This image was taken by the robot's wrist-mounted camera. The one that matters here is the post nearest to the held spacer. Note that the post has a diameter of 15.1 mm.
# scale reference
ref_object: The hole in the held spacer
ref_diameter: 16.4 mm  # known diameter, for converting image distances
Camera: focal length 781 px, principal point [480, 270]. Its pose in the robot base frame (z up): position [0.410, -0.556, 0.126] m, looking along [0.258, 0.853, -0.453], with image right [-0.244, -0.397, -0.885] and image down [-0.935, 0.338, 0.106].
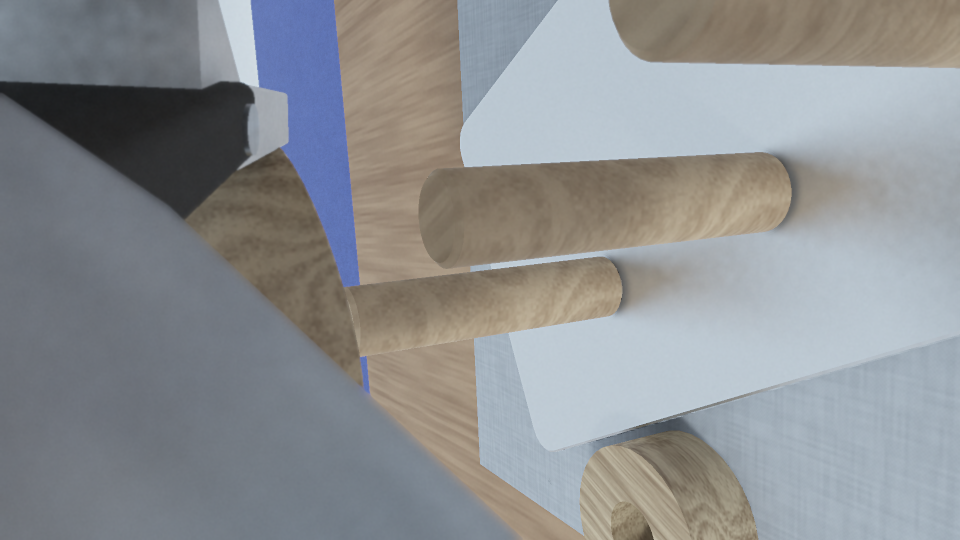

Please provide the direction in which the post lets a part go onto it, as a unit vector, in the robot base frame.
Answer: [0.00, 0.00, -1.00]

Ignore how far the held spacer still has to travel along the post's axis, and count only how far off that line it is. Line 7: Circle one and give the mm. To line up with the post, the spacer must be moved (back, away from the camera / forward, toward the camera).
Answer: Forward, toward the camera, 1.5 mm

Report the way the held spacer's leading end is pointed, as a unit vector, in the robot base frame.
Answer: [0.15, -0.09, -0.98]

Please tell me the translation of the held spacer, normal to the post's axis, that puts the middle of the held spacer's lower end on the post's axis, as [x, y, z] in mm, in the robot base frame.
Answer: [7.0, -4.0, 0.0]

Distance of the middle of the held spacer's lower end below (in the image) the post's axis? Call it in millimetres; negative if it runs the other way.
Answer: 8.0

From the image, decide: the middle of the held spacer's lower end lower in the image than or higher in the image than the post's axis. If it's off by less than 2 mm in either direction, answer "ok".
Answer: lower

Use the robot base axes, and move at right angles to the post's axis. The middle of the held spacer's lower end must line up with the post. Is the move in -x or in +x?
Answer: +x

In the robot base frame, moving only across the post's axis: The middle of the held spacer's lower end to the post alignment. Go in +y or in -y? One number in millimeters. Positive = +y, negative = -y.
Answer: -4.0

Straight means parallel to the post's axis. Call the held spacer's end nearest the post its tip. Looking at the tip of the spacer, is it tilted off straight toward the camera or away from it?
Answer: Toward

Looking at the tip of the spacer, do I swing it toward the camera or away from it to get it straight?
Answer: Away

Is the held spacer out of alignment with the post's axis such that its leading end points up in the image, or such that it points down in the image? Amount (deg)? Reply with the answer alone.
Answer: up, 10°

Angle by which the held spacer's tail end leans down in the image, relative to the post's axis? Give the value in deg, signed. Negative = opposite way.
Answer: 10

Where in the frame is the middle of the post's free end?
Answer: [435, 219]

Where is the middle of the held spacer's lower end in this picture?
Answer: [304, 287]

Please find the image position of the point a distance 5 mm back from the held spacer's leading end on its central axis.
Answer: [269, 298]

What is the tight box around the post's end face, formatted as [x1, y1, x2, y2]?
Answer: [418, 175, 454, 262]

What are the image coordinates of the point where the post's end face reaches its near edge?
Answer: [454, 216]

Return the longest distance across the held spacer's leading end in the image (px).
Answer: 309 px

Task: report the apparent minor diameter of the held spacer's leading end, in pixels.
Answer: 65 px

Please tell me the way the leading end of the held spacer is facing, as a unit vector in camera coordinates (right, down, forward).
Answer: [0.87, -0.28, 0.41]

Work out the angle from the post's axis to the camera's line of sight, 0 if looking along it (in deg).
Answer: 66°

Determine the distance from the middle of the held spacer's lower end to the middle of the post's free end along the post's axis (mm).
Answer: 20.4 mm

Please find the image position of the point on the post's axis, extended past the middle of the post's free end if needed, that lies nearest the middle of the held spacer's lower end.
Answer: [301, 230]

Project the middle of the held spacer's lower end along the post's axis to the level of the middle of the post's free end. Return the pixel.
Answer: [437, 272]
